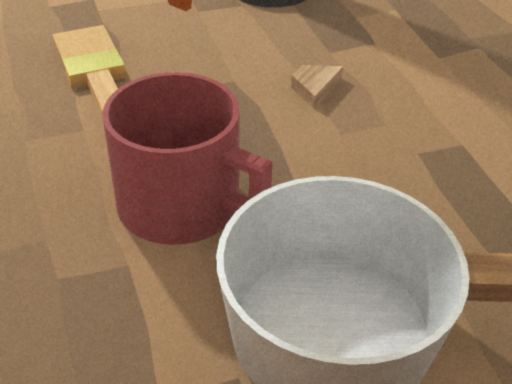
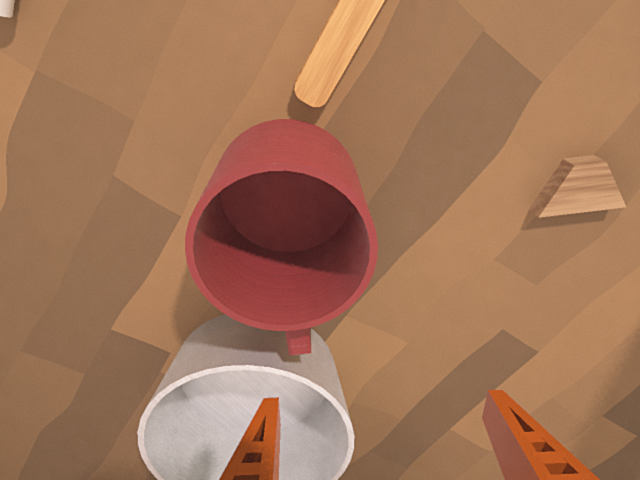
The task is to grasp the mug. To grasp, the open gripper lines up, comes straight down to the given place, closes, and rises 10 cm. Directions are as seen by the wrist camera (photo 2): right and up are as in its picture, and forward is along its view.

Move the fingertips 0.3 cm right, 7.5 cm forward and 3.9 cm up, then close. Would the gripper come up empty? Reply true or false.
false
